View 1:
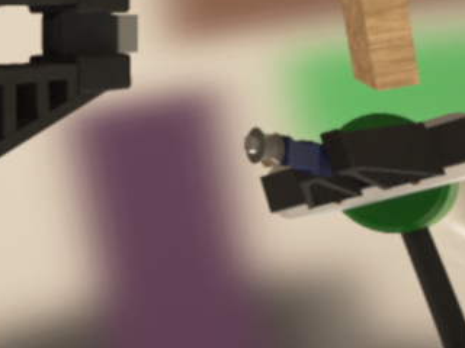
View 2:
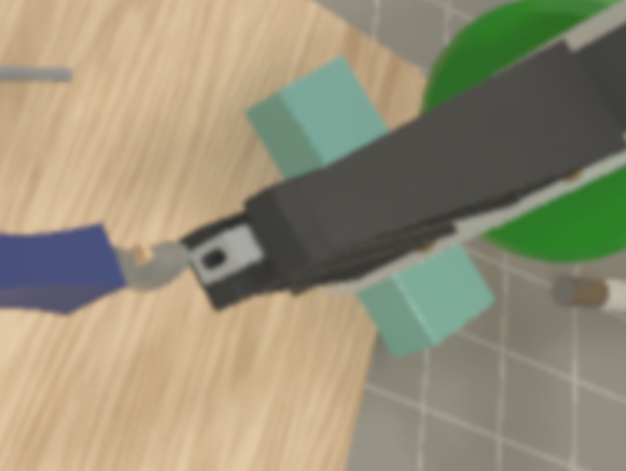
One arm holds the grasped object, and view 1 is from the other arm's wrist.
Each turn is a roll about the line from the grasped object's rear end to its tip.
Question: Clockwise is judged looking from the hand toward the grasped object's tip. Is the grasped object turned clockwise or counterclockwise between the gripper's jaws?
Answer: counterclockwise
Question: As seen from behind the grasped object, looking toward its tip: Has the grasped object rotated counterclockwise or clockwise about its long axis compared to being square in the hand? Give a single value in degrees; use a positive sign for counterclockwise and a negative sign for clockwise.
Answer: +22
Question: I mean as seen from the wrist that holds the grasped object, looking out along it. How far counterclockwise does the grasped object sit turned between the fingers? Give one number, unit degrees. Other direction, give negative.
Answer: +22
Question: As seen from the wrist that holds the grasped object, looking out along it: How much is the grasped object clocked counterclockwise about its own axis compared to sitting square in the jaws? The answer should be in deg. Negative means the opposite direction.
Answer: +22
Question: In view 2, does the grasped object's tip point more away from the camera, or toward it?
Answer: away
